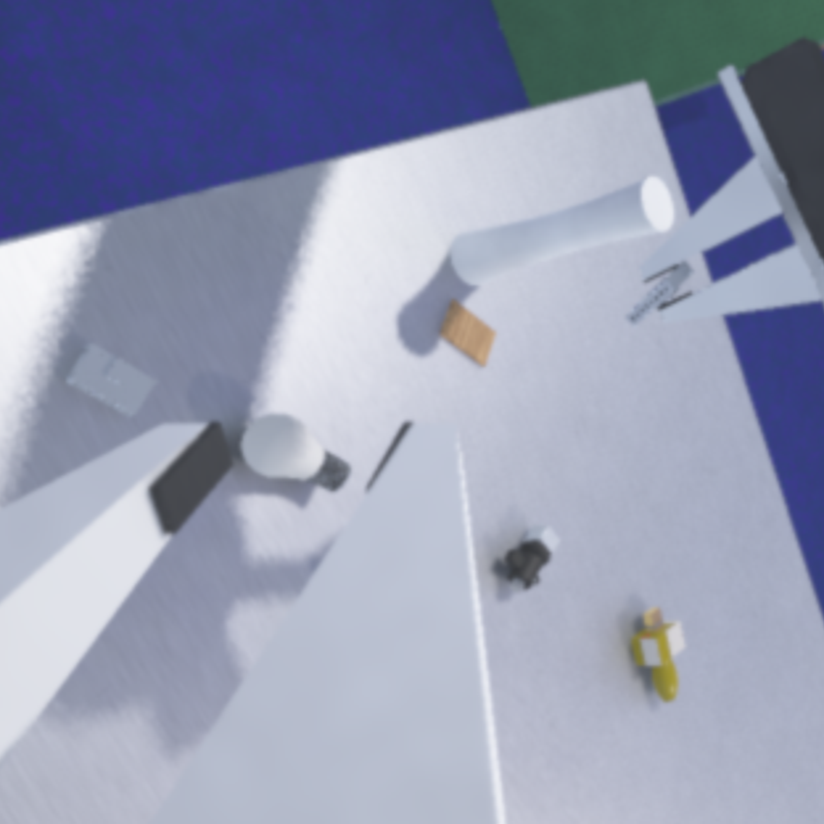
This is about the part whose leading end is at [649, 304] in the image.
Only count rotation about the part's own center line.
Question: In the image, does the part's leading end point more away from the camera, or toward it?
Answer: Toward
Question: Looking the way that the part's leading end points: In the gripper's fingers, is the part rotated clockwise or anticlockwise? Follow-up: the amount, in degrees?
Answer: Clockwise, 14.0 deg
